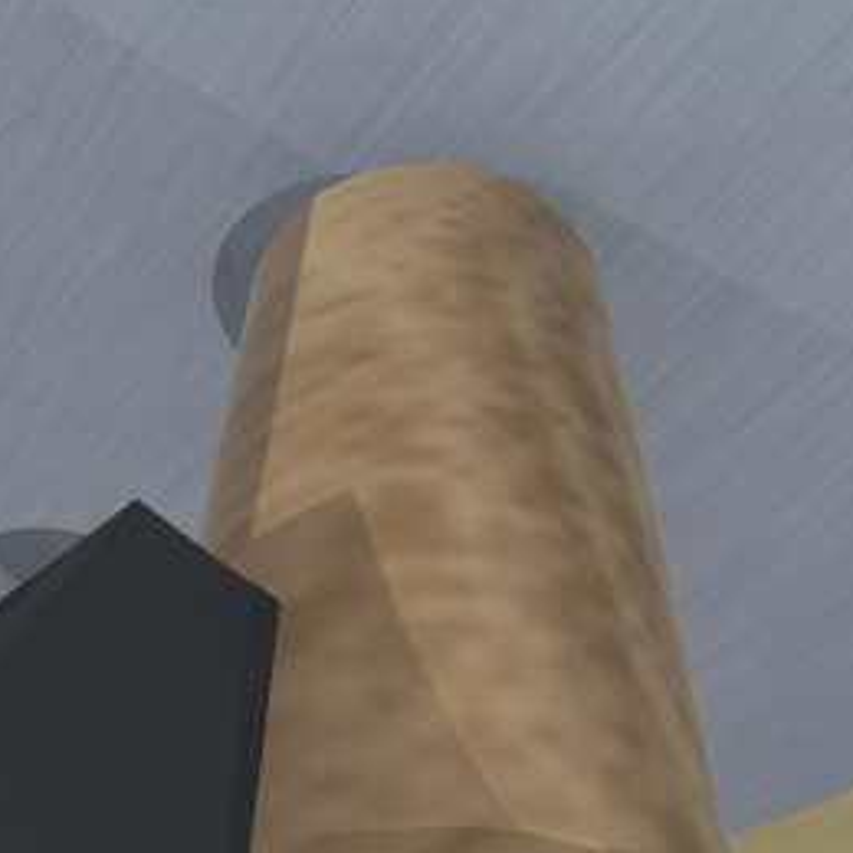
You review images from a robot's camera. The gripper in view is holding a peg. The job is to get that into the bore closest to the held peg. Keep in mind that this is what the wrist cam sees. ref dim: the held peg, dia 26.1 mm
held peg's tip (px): [426, 320]
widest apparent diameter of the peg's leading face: 352 px
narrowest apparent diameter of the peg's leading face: 293 px

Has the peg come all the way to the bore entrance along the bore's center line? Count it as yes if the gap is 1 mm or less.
no
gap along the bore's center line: 6.3 mm
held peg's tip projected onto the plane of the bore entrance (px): [432, 266]
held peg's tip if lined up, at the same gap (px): [367, 360]

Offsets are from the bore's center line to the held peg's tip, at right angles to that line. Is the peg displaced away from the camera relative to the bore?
No

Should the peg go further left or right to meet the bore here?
left

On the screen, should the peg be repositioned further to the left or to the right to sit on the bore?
It should be repositioned further to the left.

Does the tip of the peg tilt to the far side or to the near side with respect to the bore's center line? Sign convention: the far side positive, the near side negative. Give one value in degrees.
10.7

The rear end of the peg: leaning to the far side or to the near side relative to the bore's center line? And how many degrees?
near side, 10.7 degrees

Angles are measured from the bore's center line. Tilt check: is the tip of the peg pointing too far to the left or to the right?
left

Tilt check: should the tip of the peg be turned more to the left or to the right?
right
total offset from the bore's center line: 6.4 mm
